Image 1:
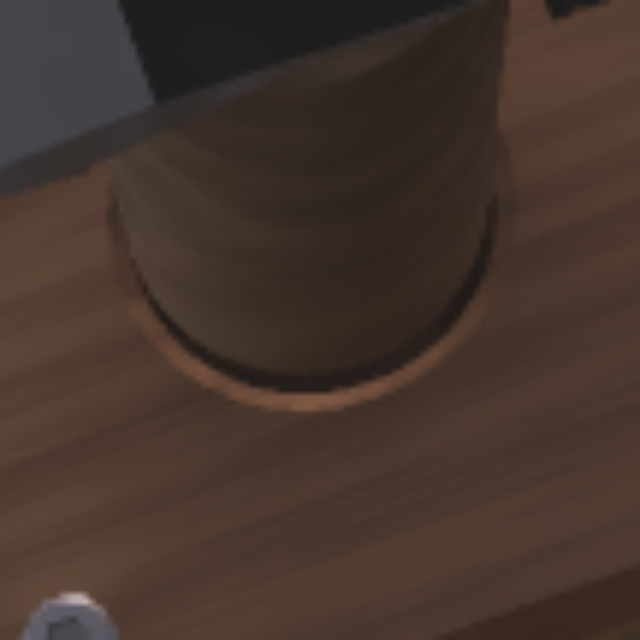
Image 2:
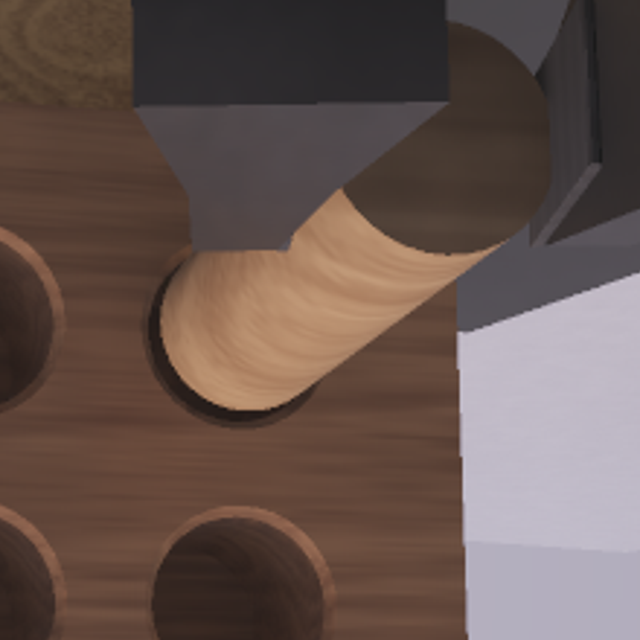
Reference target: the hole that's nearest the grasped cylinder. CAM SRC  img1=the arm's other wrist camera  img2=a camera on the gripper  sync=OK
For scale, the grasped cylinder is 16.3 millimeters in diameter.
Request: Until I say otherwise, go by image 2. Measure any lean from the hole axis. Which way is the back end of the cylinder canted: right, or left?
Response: It's canted left.

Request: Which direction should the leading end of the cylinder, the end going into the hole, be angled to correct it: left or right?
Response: left
